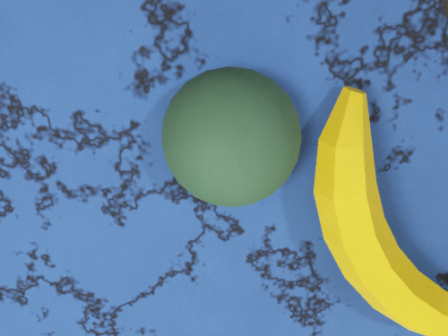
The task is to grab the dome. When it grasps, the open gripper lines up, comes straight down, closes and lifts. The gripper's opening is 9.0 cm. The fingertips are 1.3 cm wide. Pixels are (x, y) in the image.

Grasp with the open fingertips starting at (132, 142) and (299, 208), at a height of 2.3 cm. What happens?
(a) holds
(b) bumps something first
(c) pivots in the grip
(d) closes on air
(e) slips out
e
